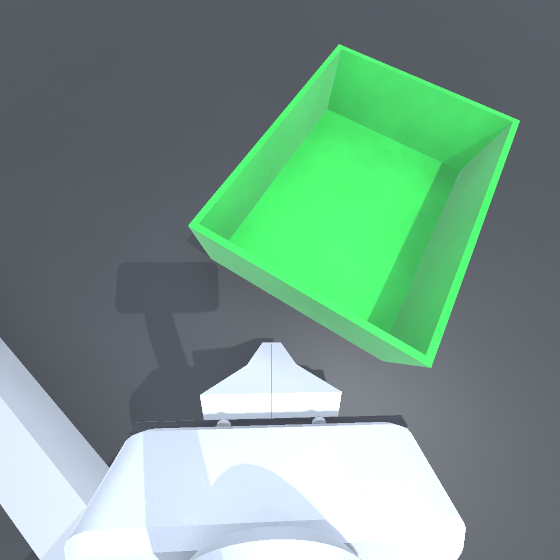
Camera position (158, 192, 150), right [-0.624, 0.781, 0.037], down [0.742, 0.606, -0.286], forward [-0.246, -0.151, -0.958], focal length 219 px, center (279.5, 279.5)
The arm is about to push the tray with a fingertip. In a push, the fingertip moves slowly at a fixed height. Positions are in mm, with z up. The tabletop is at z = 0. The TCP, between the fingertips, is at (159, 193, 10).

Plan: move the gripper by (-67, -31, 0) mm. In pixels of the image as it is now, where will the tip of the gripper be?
(297, 242)

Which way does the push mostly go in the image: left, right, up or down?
up

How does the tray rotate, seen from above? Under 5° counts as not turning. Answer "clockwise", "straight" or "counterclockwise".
clockwise
